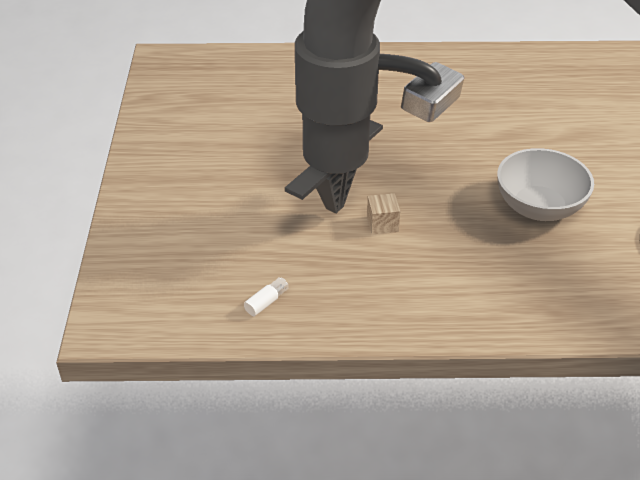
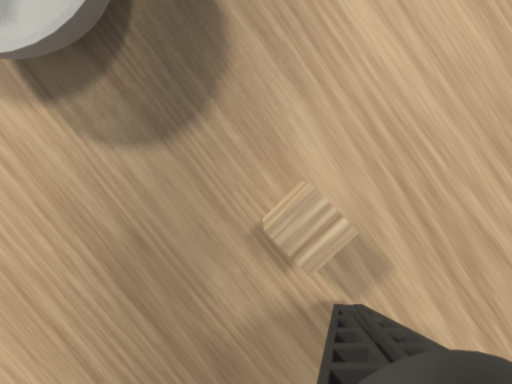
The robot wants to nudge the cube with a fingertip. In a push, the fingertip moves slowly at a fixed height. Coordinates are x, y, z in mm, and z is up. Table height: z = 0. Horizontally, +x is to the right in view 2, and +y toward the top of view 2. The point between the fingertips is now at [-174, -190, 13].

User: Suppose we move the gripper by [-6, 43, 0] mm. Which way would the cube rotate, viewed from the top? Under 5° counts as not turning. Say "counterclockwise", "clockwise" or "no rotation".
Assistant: counterclockwise

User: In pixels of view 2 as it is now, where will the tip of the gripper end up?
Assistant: [338, 224]

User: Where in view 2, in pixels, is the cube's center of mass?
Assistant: [305, 224]

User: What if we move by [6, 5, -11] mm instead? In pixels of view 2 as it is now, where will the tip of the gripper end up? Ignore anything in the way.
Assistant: [353, 296]

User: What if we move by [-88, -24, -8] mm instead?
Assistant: [163, 353]

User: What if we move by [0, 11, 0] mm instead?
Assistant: [348, 293]

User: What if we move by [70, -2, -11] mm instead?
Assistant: [480, 307]
